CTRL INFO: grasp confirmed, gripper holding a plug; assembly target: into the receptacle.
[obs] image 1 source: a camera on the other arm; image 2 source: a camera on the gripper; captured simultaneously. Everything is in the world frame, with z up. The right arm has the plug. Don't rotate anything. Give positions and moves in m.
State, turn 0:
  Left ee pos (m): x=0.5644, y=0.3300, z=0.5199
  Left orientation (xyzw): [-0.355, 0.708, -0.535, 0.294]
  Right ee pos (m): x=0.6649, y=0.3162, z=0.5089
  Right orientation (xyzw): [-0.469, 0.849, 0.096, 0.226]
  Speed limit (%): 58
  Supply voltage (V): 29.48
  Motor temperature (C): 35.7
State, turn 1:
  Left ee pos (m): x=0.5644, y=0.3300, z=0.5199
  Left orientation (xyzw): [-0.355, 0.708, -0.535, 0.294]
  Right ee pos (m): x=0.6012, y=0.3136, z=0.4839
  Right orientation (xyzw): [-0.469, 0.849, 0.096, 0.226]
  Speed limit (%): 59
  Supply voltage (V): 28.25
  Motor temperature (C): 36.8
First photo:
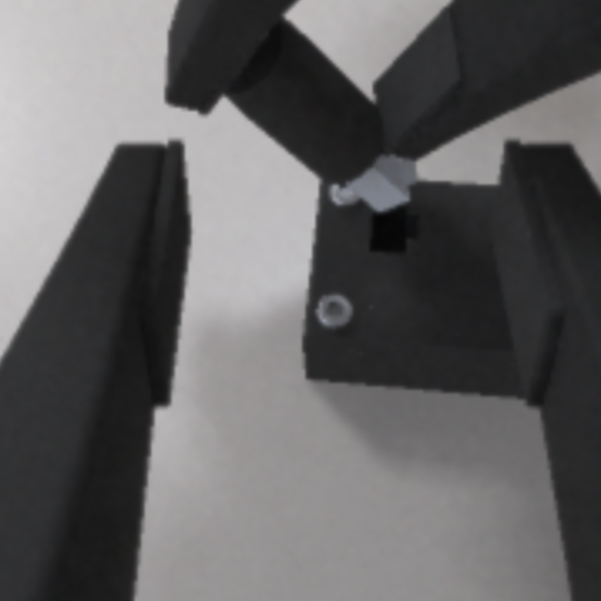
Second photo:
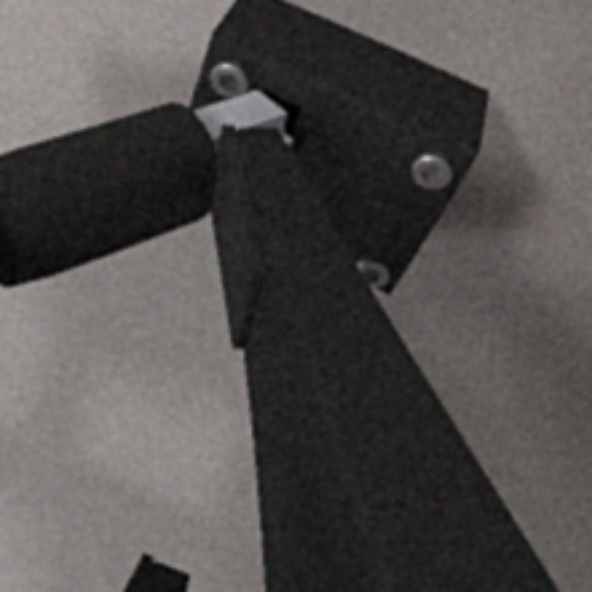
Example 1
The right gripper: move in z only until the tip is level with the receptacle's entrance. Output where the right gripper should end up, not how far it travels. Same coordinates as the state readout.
x=0.6012, y=0.3136, z=0.4757
